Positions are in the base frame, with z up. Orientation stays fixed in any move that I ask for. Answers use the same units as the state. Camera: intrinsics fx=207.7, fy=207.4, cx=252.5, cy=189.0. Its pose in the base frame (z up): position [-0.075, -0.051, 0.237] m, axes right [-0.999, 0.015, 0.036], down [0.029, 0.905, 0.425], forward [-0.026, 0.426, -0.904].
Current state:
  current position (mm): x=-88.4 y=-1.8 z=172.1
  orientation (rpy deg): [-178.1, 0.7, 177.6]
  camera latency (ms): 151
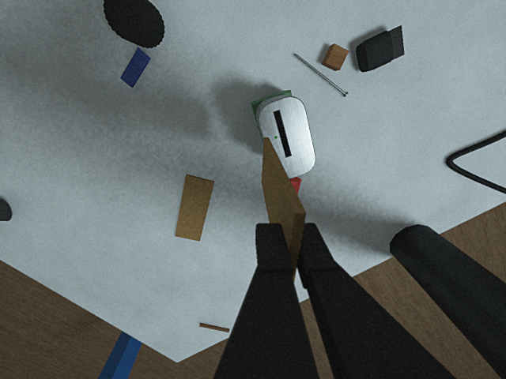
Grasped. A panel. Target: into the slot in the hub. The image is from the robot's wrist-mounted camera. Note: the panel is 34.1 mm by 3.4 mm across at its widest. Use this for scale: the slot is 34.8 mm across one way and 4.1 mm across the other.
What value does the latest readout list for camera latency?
151 ms
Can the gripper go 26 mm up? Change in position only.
x=0.0 y=0.0 z=26.0
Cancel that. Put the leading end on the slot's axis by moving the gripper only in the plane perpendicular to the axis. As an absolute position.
x=-102.7 y=-17.7 z=172.1
